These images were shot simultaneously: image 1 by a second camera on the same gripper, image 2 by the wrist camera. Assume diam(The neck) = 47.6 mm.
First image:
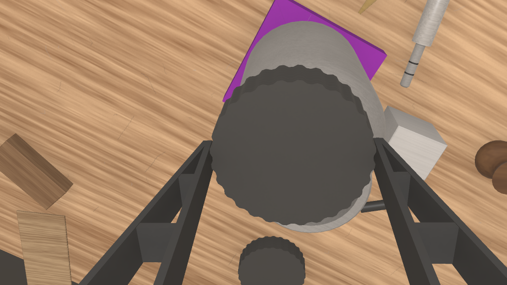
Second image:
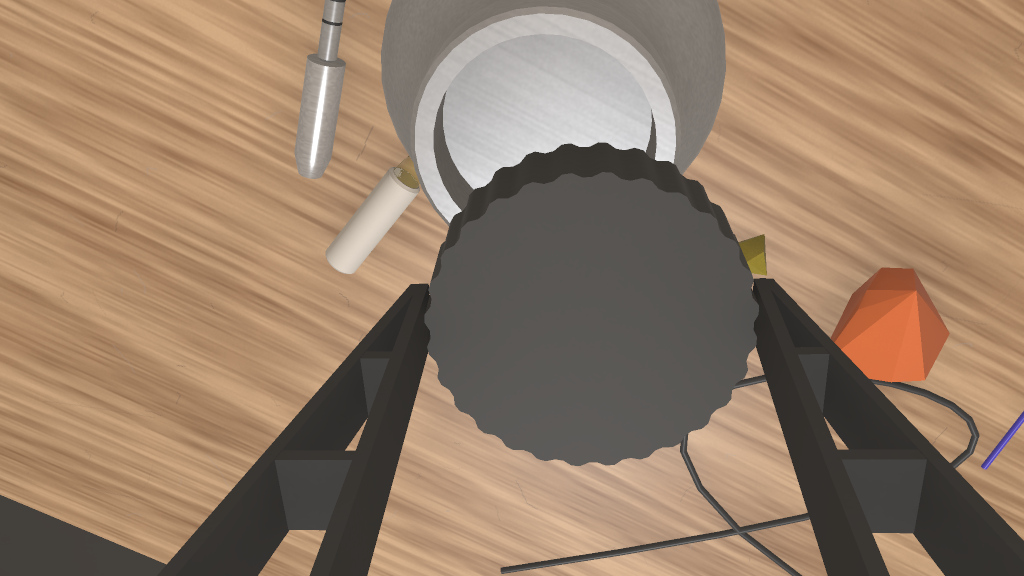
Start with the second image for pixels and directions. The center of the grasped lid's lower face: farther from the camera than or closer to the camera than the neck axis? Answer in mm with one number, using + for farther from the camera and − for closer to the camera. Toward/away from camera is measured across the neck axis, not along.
23.7

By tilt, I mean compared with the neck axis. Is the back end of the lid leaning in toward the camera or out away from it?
toward

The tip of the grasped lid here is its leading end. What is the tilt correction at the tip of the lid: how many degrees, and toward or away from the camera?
2° toward the camera

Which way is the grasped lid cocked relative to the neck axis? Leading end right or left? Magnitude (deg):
1° left

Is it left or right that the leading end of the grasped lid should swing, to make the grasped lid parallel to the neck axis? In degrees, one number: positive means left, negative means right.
-1
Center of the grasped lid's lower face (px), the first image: [292, 138]
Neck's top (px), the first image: [311, 184]
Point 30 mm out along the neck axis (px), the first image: [315, 229]
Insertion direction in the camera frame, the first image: [0.07, -0.42, 0.90]
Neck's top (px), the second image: [544, 146]
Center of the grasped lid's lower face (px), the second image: [587, 289]
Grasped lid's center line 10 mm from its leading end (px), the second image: [589, 316]
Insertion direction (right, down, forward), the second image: [0.06, -0.47, 0.88]
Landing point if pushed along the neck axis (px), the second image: [587, 269]
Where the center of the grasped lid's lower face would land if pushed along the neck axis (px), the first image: [292, 128]

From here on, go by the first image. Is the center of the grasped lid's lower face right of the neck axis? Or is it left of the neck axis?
Left

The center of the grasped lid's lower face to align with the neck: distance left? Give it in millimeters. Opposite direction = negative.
-6.0
